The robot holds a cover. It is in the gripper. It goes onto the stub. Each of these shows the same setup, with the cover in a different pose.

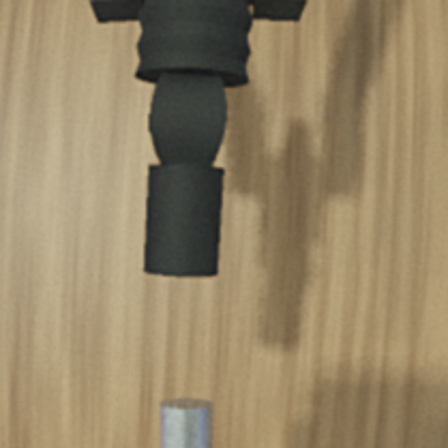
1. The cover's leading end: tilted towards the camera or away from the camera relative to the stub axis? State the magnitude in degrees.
5° away
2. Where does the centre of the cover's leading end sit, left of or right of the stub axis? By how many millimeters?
1.1 mm left
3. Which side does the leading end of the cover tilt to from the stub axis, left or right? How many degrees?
2° left
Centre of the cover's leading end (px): (180, 273)
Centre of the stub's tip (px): (186, 403)
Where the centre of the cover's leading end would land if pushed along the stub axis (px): (179, 374)

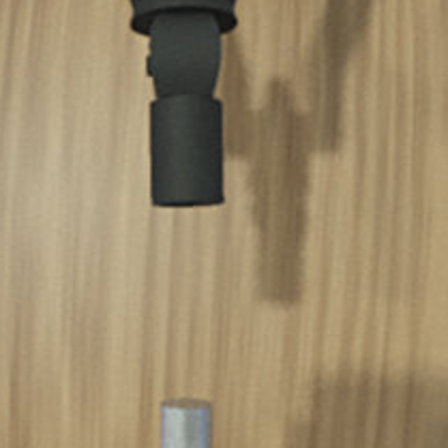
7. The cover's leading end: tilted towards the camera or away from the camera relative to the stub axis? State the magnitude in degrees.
0°
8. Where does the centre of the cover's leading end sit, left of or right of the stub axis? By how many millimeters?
0.1 mm left
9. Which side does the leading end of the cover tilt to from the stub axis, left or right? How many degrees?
2° right
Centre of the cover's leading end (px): (187, 204)
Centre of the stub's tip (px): (186, 403)
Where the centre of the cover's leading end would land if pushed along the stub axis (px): (186, 371)
